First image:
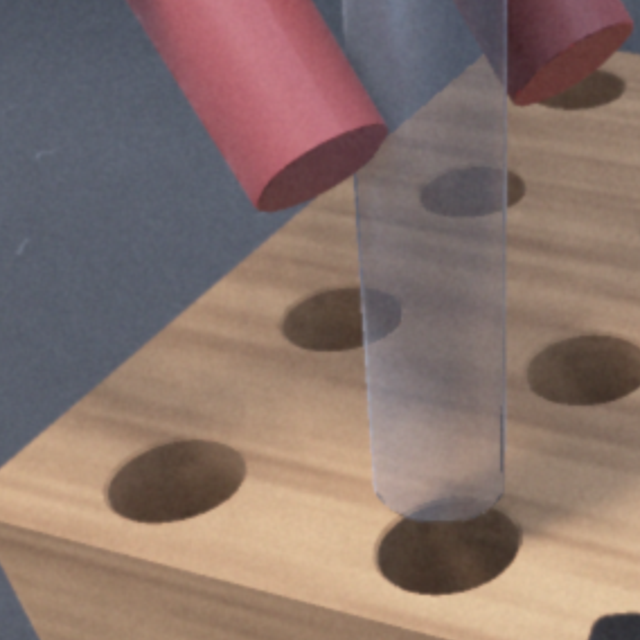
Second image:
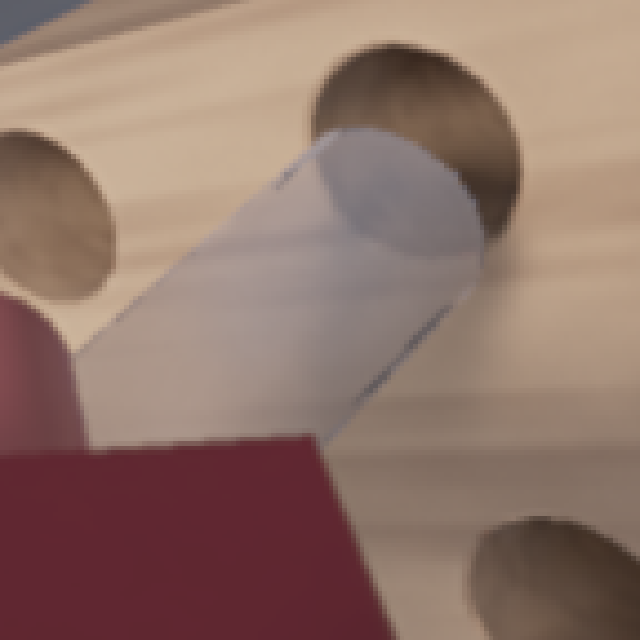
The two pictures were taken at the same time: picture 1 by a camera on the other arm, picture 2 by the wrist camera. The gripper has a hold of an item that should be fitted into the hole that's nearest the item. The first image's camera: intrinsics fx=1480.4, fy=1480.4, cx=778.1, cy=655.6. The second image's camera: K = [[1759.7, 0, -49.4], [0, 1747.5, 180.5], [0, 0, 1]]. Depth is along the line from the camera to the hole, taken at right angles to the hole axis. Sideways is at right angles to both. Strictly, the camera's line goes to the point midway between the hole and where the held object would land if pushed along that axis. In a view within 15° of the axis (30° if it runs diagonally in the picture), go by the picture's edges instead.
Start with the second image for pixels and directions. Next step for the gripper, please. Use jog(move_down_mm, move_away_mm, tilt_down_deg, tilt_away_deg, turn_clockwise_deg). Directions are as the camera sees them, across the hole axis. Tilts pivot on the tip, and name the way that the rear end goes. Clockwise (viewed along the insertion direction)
jog(-2.9, 0.2, -4, -8, 0)
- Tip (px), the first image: (439, 489)
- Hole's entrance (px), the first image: (448, 544)
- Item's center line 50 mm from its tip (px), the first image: (427, 79)
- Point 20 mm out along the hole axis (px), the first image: (417, 412)
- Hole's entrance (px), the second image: (408, 154)
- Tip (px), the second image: (394, 214)
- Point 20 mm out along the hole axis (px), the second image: (271, 256)
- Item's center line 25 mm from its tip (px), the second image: (197, 404)
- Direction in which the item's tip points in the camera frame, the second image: [0.66, -0.49, 0.57]
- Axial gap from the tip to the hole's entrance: 6.4 mm
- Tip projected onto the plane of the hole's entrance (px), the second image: (434, 183)
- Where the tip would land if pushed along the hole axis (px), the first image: (449, 529)
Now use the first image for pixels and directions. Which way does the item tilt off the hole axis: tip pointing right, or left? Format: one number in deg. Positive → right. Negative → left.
-9
